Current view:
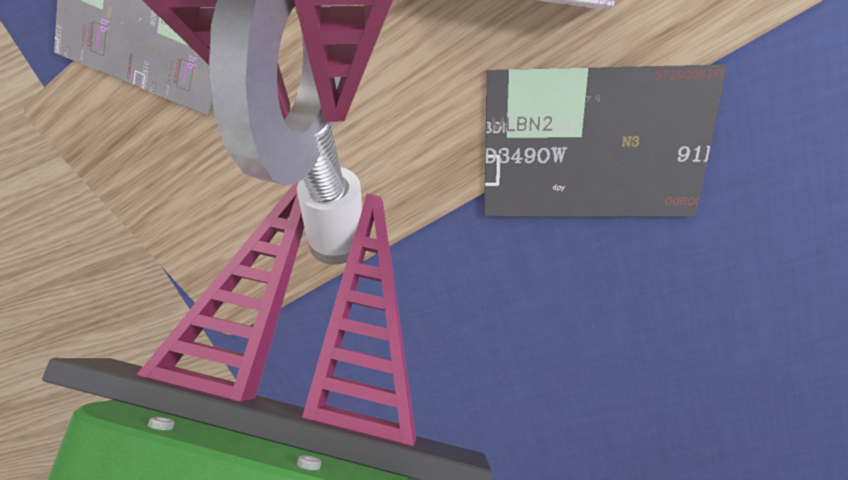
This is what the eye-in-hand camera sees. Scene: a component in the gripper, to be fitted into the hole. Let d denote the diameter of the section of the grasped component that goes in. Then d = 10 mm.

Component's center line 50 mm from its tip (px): (279,25)
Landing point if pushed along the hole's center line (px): (326,192)
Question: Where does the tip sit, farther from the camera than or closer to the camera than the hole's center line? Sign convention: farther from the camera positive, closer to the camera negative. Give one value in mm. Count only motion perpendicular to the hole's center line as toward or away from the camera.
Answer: -1.9
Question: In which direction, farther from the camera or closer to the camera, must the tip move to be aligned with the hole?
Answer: Farther
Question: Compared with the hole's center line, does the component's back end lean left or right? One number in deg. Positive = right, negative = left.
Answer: -4
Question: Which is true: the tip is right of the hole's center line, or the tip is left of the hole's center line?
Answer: Left
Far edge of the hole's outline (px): (327,173)
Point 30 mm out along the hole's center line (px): (315,89)
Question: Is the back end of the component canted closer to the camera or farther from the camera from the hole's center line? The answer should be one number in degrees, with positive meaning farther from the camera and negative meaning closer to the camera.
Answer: -10
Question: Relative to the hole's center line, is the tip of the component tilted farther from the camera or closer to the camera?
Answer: Farther
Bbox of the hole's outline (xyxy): [308, 173, 349, 201]
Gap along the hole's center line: 1.0 mm
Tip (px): (326,189)
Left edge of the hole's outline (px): (308,189)
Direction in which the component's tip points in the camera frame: [-0.03, 0.48, 0.88]
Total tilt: 11°
